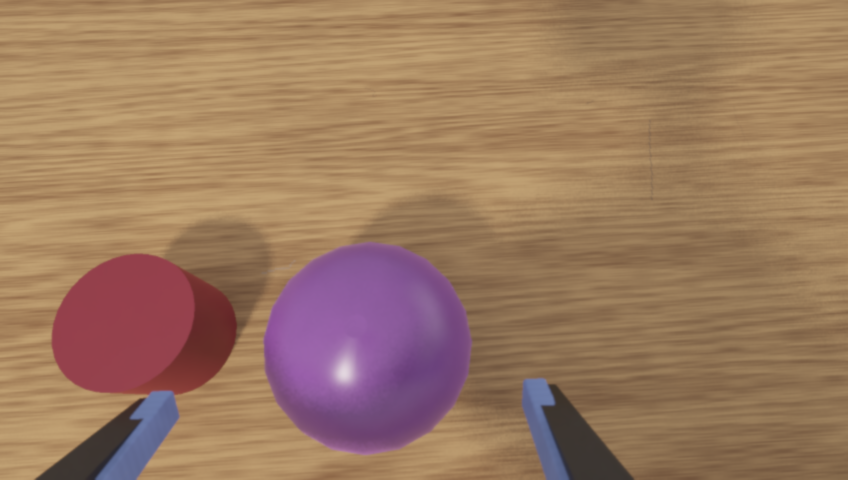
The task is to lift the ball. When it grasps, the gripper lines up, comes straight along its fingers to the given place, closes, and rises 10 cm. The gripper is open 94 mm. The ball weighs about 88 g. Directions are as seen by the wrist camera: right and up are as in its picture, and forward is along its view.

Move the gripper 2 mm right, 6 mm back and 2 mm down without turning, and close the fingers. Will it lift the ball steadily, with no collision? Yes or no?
No

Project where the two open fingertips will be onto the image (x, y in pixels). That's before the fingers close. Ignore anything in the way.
(174, 419) and (535, 407)

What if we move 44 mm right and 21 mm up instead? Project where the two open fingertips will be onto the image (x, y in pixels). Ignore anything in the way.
(341, 325) and (684, 314)
